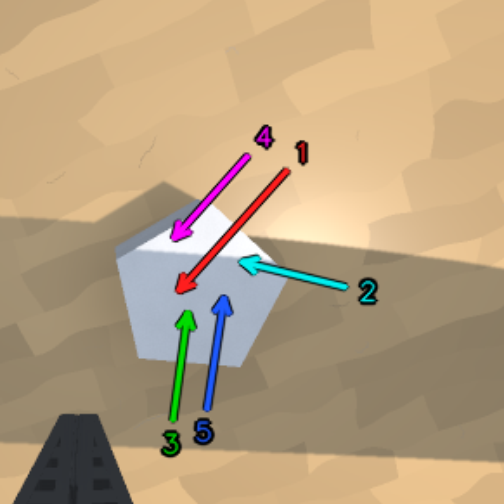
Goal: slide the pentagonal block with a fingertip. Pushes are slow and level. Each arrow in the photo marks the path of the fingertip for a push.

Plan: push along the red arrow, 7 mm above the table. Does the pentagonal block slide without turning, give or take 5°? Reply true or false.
true
